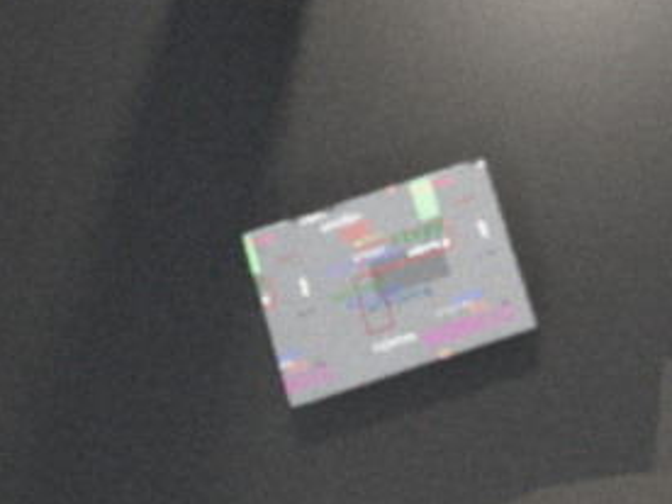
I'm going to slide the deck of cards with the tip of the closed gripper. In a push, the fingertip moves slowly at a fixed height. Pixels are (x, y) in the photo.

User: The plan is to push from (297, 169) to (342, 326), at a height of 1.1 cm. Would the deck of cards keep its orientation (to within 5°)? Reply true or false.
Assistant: false
